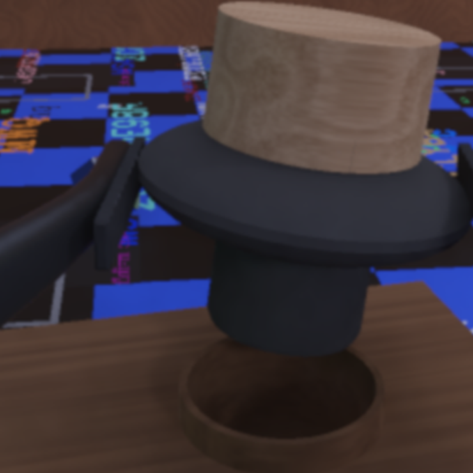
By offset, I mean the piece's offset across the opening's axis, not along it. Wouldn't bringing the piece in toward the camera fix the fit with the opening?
Yes

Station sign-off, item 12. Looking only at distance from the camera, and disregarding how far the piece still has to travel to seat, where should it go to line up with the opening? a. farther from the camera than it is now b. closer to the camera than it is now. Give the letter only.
b

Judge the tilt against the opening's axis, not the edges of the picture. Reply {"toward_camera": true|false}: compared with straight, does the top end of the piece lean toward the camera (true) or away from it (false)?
{"toward_camera": false}

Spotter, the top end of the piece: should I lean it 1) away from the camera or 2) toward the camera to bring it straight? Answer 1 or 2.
2

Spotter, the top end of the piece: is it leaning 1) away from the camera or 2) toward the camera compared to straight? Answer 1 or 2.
1

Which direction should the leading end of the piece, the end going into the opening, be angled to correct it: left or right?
right
